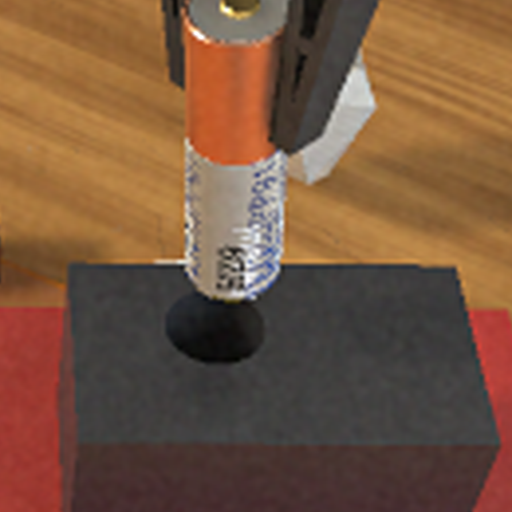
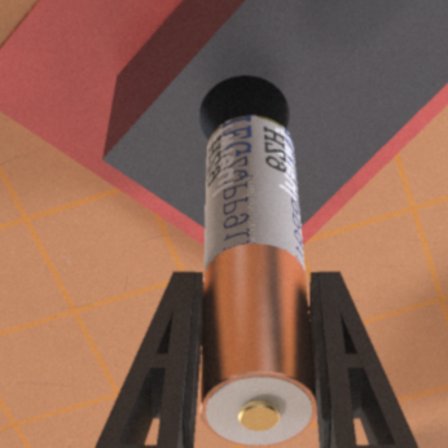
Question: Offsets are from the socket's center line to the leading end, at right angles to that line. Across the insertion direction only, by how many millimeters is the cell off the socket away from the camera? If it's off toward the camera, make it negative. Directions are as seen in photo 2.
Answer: -1.2 mm
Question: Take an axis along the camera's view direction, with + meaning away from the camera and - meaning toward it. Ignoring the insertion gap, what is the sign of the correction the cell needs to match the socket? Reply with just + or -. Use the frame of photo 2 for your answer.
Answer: +
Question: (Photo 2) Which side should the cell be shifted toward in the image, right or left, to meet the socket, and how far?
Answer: Left, 0.6 mm
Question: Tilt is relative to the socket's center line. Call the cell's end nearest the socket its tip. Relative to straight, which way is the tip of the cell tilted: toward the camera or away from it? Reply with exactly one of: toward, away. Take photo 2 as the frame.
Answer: toward
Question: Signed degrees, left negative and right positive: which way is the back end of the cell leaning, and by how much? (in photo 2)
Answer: -2°
